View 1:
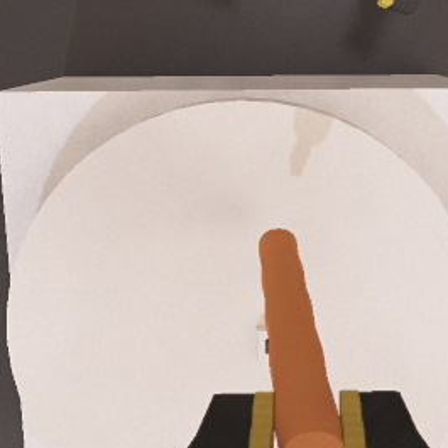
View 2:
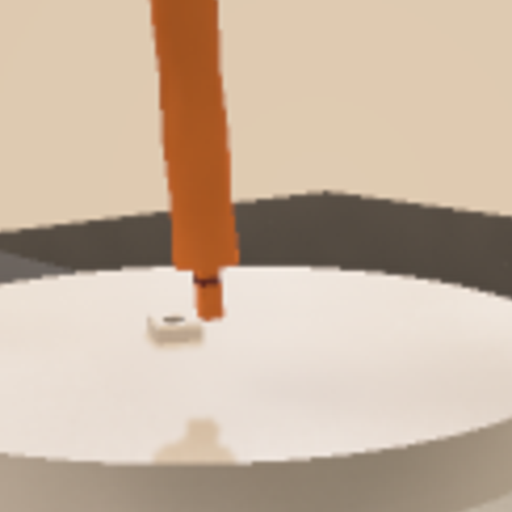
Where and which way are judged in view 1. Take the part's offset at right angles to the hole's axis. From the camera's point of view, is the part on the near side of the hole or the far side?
The near side.

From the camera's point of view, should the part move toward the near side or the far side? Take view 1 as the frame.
Toward the far side.

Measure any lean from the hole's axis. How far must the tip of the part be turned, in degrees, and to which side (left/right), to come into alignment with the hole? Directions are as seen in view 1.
4 degrees, right

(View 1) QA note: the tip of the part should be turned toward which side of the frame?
Right

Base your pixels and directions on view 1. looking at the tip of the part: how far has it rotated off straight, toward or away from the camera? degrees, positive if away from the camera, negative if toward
-4°
